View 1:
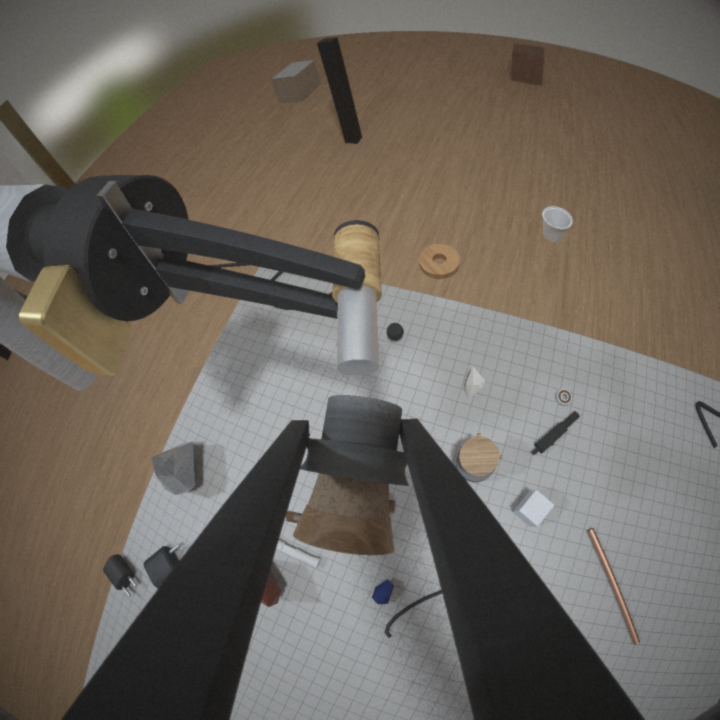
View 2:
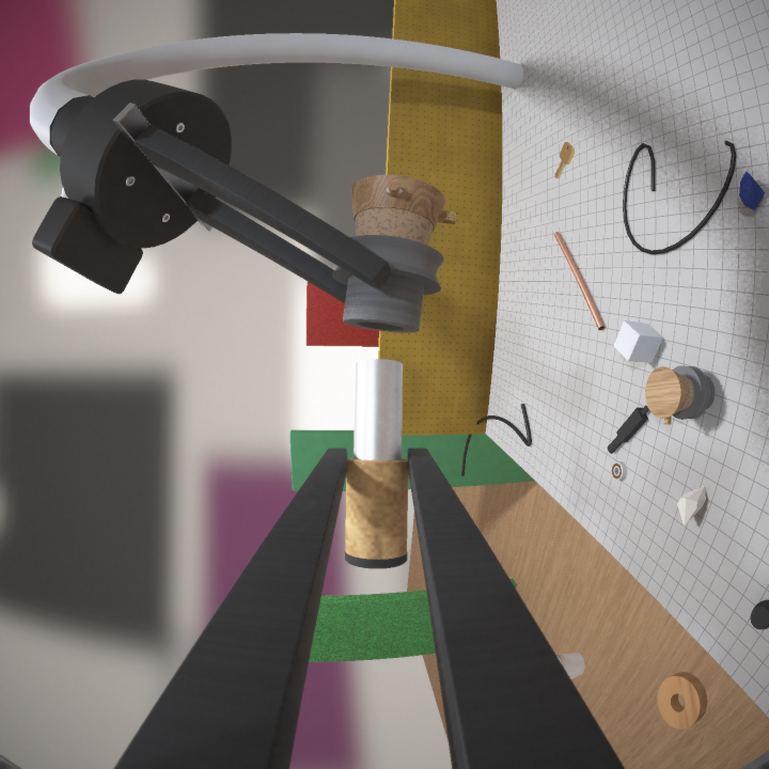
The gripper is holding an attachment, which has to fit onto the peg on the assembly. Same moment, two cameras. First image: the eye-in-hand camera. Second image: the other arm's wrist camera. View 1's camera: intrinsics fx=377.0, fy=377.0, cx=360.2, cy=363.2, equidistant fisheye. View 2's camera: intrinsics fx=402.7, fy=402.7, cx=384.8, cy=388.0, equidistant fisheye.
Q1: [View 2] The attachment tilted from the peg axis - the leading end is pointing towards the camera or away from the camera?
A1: away

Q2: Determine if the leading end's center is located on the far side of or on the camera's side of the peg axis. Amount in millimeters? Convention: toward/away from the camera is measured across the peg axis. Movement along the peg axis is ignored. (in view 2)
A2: far side, 2.4 mm

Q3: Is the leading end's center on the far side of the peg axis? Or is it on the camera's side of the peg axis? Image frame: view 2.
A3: far side

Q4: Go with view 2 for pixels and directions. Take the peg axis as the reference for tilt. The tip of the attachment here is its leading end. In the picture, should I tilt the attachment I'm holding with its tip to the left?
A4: No

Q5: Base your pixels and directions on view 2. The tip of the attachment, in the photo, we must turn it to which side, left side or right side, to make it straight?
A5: right
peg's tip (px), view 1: [358, 367]
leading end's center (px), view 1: [365, 404]
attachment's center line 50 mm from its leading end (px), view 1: [343, 541]
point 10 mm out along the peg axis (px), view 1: [358, 393]
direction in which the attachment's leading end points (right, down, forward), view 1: [0.15, -0.95, 0.28]
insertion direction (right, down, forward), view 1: [-0.01, -0.92, 0.40]
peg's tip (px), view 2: [379, 364]
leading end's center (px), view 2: [380, 326]
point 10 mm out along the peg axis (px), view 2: [379, 335]
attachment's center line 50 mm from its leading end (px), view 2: [397, 198]
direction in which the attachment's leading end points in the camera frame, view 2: [-0.13, 0.99, 0.02]
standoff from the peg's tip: 14.2 mm
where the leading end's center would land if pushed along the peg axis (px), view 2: [379, 365]
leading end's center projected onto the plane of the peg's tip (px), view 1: [364, 367]
